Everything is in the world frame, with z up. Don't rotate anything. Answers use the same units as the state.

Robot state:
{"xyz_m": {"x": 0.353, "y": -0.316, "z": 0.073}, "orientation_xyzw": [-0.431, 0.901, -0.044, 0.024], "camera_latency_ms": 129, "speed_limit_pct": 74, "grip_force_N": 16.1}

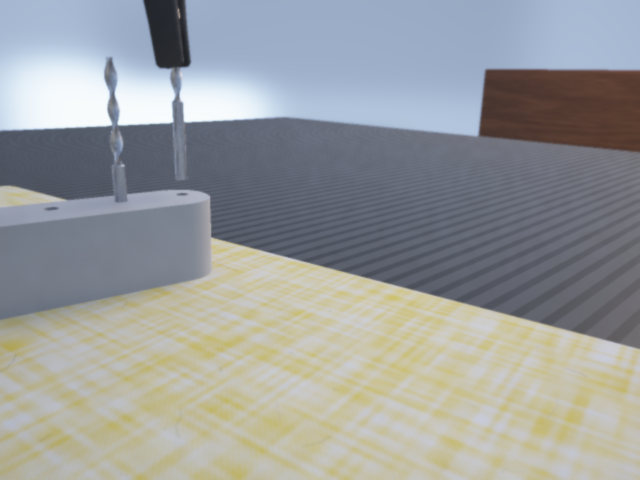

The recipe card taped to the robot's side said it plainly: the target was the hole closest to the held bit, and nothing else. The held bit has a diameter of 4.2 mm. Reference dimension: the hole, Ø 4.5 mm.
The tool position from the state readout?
{"x": 0.353, "y": -0.316, "z": 0.073}
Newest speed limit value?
74%
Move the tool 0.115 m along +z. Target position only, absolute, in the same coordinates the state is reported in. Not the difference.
{"x": 0.353, "y": -0.316, "z": 0.188}
